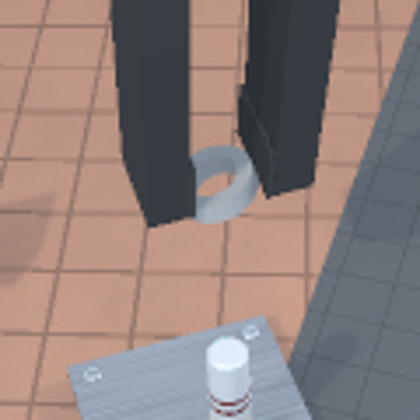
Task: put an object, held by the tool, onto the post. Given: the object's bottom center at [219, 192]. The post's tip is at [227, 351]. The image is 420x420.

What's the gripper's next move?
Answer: Swing the object's rear end 16° right and 4° farther from the camera, pivoting on its bottom. Shift the object 19.2 mm closer to the camera. Then guide it straight on.
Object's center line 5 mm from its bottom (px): [212, 176]
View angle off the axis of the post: 39°
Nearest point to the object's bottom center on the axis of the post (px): [223, 259]
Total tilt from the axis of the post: 16°
